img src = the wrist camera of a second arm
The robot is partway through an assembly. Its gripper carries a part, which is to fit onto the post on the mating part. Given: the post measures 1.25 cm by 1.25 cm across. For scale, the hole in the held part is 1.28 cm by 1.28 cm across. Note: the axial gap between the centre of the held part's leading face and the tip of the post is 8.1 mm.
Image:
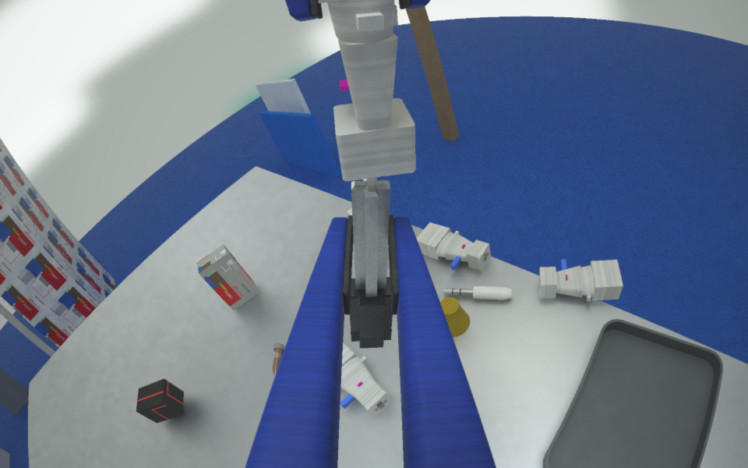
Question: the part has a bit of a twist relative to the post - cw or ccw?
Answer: ccw
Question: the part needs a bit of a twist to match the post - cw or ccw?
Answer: cw
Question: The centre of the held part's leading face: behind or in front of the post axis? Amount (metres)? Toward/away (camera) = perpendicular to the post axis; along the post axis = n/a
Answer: behind, 0.0015 m
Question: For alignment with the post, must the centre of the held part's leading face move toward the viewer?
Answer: yes
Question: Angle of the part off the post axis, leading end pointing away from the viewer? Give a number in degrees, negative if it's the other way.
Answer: 1
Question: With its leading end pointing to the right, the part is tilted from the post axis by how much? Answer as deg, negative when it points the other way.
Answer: 5
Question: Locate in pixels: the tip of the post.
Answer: x=370, y=182
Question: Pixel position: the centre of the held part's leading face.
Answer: x=375, y=158
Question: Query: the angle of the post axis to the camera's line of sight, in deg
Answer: 56°
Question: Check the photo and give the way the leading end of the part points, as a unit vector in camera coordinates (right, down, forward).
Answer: [0.08, 0.73, 0.68]
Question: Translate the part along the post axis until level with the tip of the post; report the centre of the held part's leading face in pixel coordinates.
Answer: x=375, y=180
